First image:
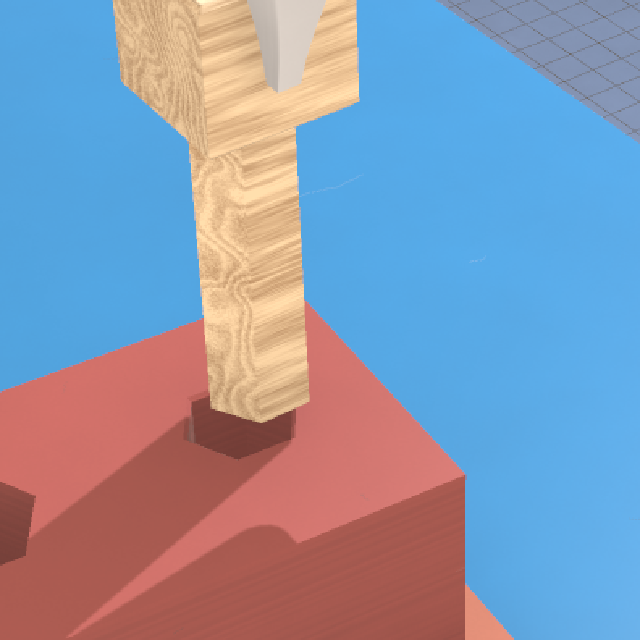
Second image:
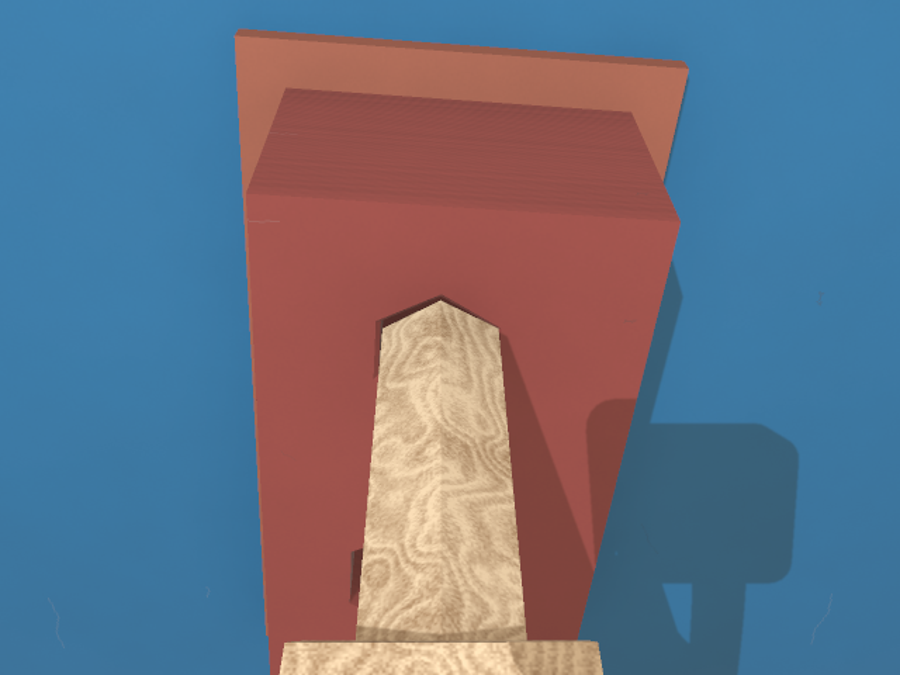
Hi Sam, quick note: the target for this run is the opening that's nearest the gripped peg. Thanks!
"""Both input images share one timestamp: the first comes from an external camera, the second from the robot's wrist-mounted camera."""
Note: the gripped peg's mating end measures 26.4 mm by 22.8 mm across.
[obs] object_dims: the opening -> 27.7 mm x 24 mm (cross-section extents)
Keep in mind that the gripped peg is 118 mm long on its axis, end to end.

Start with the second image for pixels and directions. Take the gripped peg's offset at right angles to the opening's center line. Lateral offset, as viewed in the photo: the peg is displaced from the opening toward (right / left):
Right

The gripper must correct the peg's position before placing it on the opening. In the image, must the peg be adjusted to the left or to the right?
To the left

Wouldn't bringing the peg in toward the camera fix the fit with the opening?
No

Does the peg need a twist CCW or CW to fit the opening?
It needs a 4.2° twist CW.
